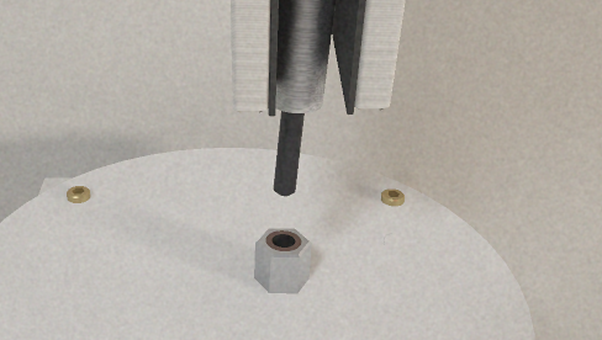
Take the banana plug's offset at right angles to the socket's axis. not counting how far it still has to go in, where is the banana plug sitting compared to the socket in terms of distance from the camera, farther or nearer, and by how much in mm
nearer, 5 mm
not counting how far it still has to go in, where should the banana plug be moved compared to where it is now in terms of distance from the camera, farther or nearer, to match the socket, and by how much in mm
farther, 5 mm
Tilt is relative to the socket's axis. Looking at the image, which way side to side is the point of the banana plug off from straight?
Left
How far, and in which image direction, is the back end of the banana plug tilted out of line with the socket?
3° to the right
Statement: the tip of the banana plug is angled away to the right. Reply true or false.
false
